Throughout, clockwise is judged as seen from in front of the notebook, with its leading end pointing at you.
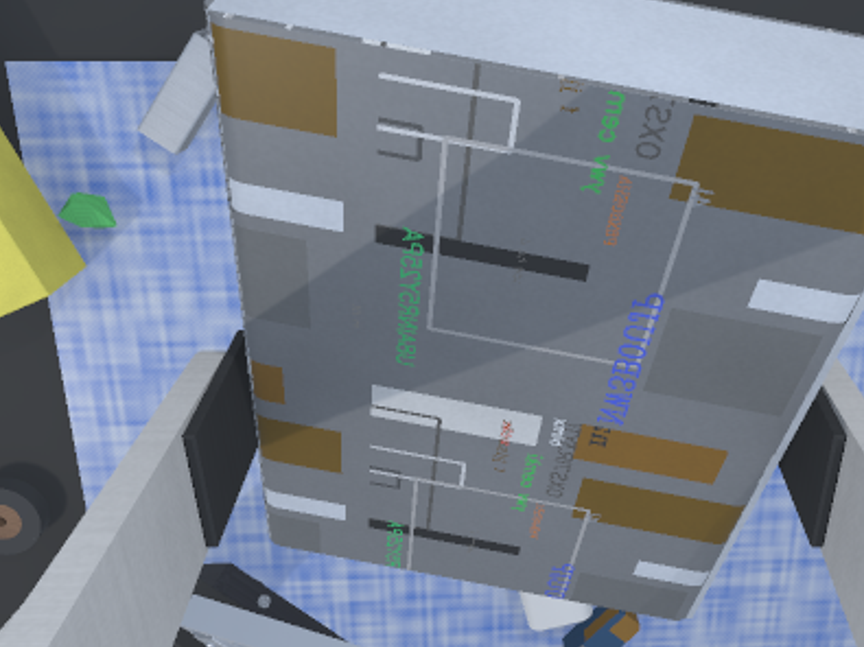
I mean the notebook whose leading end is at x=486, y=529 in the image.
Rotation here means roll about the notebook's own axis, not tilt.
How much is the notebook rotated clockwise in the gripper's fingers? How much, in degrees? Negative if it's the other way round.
-8
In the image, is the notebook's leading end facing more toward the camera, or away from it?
away
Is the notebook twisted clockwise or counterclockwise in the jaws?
counterclockwise
